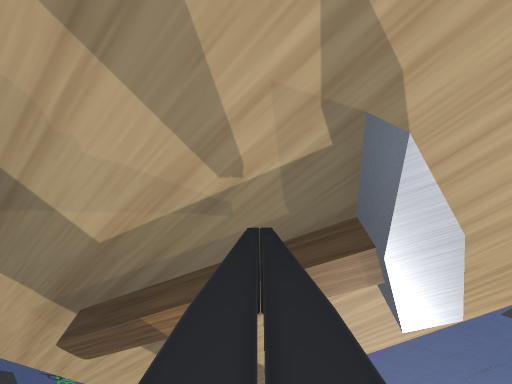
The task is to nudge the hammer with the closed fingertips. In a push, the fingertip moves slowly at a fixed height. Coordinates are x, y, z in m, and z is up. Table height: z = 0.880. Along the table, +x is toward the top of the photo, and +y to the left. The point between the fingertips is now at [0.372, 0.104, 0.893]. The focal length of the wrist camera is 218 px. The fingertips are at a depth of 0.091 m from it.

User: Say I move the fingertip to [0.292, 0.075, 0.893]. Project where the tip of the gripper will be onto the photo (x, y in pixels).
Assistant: [307, 333]

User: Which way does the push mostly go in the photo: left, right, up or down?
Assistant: down

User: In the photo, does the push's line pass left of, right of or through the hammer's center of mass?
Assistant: Left of it

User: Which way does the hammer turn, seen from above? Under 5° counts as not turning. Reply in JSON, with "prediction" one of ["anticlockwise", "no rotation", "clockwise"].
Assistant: {"prediction": "anticlockwise"}
